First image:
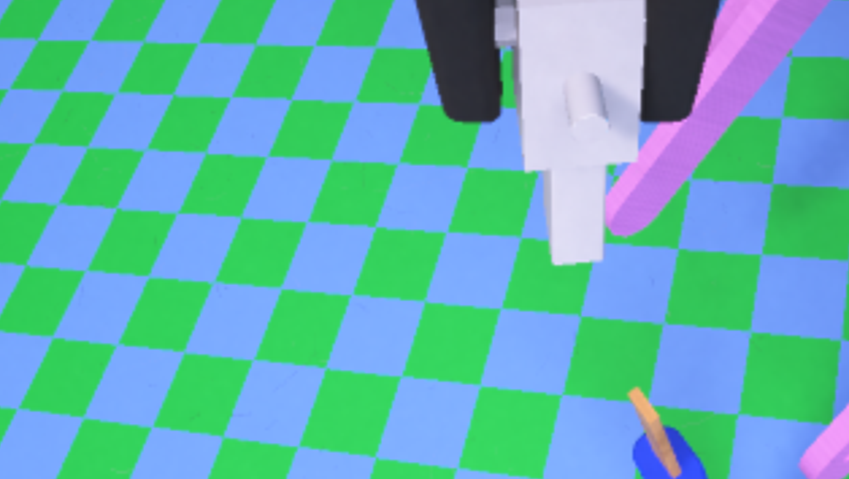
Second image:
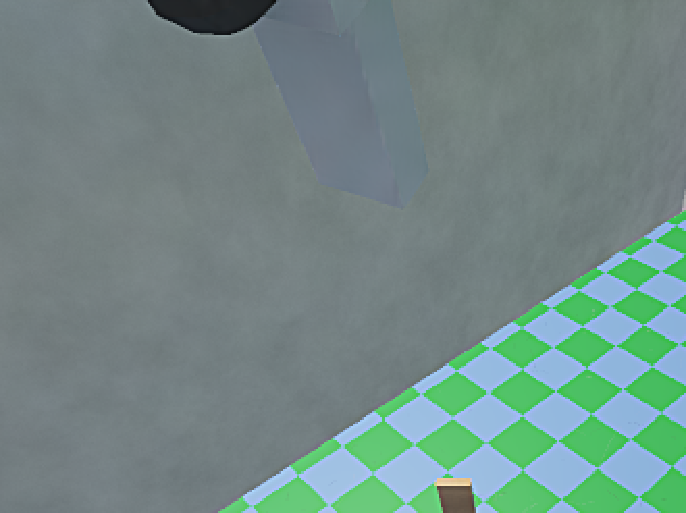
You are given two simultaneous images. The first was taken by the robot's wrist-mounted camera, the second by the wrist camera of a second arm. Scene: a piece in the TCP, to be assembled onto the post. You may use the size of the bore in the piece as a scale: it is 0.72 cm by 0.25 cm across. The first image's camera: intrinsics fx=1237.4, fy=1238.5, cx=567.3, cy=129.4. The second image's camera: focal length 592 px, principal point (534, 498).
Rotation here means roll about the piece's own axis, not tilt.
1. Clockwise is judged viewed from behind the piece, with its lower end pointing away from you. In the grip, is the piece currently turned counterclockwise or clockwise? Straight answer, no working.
counterclockwise

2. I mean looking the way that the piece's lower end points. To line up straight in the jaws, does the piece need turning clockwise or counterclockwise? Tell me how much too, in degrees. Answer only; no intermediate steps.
clockwise, 7 deg

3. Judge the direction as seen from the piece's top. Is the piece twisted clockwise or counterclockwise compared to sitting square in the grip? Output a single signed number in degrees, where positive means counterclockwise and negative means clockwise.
7

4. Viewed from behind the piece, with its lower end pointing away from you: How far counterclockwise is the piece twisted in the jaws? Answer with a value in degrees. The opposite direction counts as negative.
7
